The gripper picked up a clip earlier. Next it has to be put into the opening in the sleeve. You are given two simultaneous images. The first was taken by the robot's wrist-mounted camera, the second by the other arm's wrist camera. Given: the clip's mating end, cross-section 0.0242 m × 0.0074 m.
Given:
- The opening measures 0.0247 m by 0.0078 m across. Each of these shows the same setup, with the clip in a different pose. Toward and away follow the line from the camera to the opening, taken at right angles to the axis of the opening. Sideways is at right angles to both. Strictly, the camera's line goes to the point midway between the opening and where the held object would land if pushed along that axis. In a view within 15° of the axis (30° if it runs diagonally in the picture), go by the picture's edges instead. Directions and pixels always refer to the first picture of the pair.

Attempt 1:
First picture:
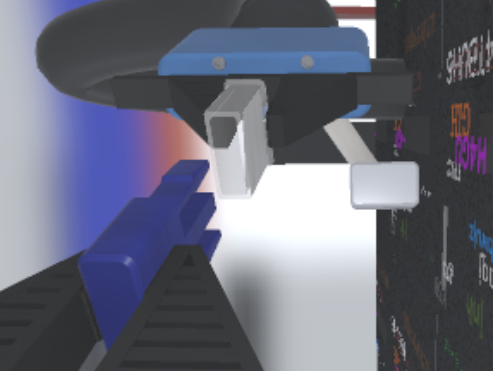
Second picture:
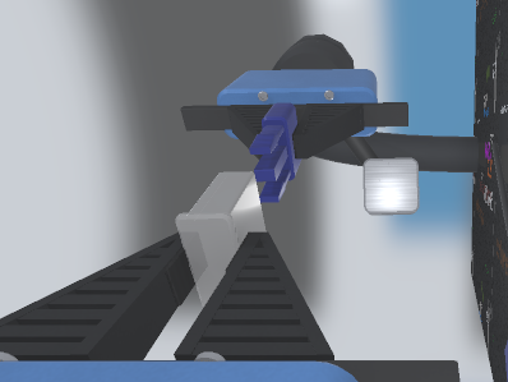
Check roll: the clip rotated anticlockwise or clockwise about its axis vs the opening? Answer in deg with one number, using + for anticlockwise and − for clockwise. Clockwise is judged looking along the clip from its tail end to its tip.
0

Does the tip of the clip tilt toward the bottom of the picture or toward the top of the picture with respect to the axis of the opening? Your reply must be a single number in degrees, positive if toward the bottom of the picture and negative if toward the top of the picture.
0

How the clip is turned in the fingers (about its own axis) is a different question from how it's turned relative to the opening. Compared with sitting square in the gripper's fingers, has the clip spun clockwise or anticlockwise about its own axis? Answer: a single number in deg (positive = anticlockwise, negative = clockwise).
0
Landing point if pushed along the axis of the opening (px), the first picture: (228, 157)

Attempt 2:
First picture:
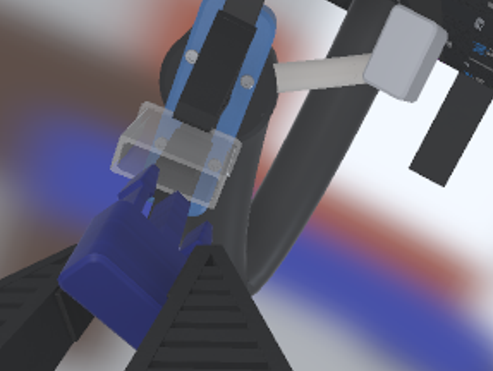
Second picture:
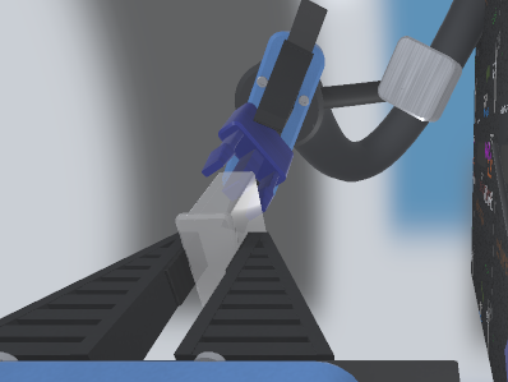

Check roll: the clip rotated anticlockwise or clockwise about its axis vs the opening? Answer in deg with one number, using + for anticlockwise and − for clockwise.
-31

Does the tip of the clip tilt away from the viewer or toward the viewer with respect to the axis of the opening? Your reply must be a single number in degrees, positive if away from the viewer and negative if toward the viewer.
0

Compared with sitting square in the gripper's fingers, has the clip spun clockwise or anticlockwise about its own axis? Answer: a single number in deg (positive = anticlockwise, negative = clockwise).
32
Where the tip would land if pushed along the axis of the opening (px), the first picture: (178, 193)

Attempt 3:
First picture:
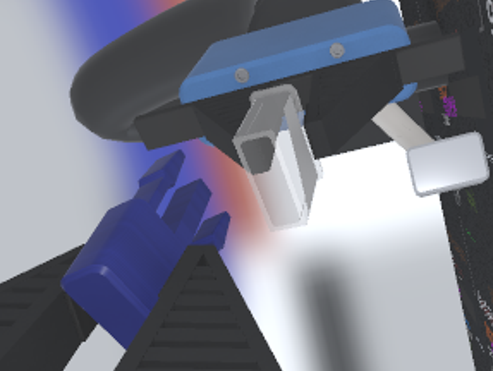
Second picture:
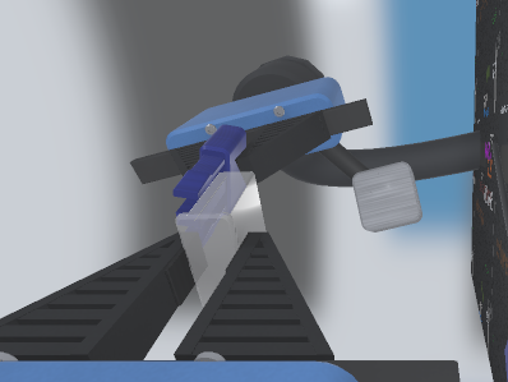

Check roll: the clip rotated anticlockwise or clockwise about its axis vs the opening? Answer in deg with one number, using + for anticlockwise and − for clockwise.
11

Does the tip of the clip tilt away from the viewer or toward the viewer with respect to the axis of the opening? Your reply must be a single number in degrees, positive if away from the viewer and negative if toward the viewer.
-1

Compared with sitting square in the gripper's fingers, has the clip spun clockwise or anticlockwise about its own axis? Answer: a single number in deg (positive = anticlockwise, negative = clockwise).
25
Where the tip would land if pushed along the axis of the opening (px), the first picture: (196, 187)

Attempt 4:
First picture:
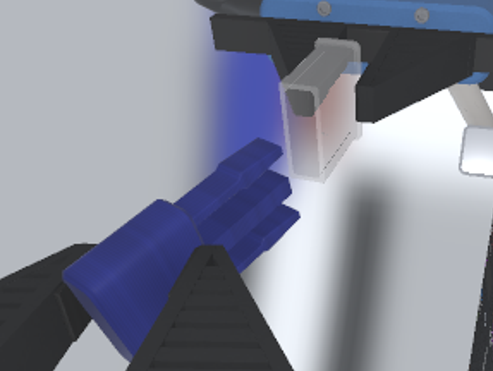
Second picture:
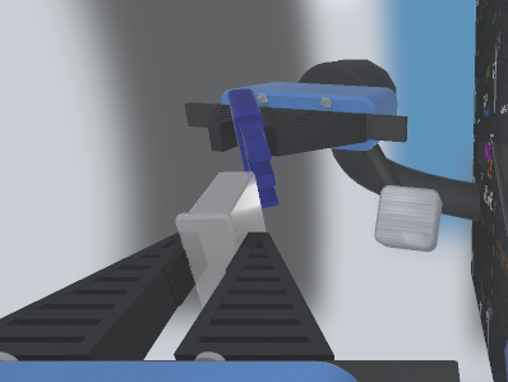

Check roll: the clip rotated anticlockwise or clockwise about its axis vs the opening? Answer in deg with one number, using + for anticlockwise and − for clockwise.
1

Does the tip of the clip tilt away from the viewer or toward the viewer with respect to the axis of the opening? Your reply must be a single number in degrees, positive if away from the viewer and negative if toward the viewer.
-20

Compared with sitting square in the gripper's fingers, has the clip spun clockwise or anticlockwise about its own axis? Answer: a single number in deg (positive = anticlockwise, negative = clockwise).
6
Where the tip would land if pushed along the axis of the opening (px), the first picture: (310, 140)

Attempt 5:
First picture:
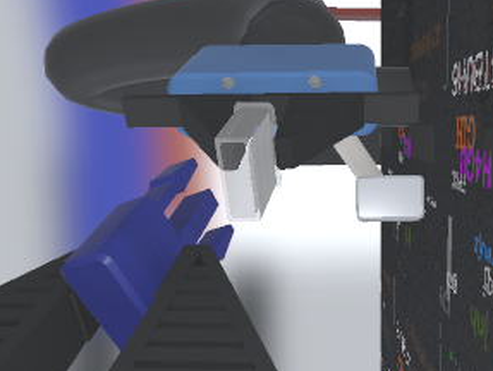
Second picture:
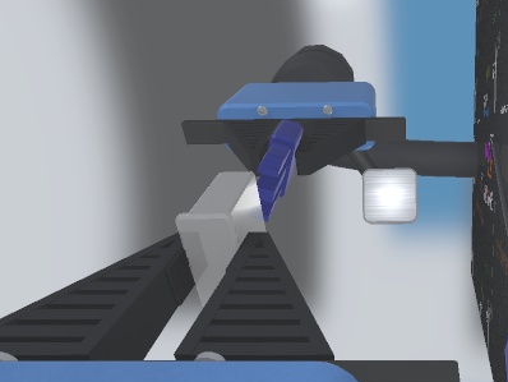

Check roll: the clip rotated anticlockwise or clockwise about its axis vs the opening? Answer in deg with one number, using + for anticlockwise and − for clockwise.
19

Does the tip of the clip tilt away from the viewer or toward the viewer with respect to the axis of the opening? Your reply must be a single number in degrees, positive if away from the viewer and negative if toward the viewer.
0

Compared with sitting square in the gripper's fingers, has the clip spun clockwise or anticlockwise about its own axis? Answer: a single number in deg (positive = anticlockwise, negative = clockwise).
19
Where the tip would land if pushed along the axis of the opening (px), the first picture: (229, 158)
